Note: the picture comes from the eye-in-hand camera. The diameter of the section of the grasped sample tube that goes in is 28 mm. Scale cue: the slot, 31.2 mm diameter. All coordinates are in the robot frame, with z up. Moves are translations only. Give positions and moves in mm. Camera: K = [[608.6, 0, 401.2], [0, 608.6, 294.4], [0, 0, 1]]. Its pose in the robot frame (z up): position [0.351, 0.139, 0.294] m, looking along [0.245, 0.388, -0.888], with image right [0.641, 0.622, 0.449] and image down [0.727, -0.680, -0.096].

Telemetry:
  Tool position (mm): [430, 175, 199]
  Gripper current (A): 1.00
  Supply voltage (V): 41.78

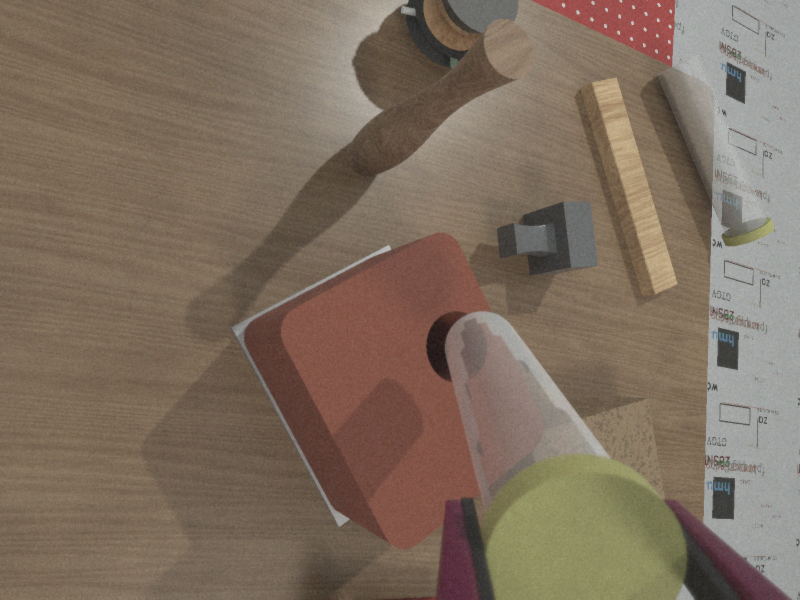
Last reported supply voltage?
41.78 V
